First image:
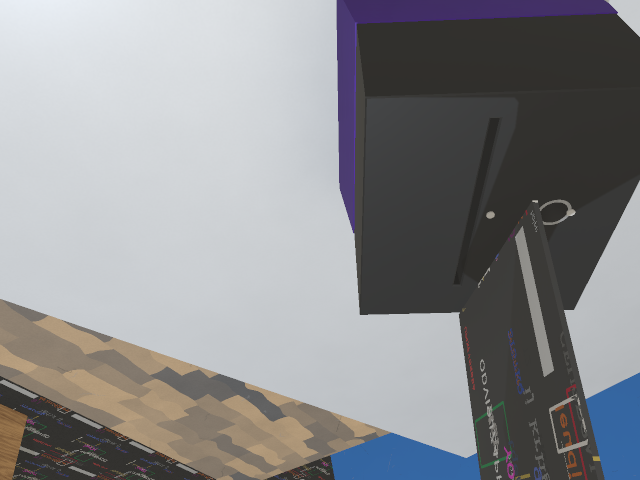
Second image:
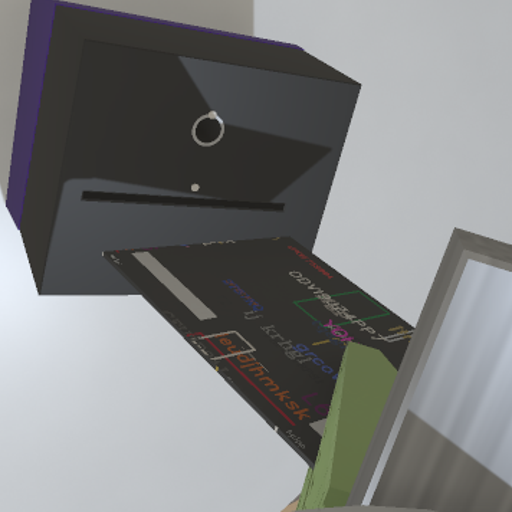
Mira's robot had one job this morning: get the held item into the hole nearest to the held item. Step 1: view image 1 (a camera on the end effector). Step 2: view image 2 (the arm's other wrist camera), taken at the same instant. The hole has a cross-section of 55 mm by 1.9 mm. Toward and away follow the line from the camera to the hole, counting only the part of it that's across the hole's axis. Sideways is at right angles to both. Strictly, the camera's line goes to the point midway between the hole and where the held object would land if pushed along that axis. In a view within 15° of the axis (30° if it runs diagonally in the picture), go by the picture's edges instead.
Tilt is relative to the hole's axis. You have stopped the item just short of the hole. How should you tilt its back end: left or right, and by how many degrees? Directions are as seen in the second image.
Left, 10.4°
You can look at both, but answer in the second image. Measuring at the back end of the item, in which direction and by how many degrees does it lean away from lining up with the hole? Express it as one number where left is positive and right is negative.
-10.4°
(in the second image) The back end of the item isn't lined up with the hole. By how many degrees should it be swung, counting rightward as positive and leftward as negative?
-10.4°
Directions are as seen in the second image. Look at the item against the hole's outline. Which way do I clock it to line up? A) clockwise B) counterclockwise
B
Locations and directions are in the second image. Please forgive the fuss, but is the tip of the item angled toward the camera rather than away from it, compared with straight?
Yes
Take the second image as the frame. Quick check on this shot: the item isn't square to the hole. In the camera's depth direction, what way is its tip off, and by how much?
Toward the camera, 11.6°
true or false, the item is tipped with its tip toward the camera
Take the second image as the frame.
true
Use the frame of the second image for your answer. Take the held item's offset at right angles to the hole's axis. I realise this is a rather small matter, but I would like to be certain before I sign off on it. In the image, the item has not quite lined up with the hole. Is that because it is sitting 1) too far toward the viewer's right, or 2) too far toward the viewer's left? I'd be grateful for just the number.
2
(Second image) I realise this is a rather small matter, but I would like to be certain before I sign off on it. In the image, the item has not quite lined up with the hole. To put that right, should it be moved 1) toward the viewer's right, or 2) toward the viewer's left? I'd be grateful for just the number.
1
